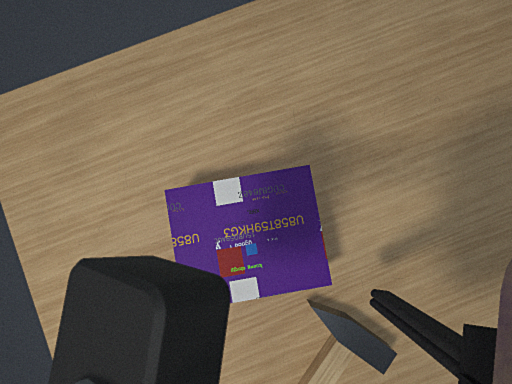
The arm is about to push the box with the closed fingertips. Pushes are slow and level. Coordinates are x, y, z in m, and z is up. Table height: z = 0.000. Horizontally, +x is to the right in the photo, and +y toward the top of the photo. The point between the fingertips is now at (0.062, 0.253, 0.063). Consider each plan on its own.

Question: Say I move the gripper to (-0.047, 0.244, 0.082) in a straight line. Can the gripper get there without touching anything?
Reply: Yes

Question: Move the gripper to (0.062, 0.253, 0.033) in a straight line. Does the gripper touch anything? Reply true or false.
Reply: false

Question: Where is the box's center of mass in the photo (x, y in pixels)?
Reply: (248, 234)
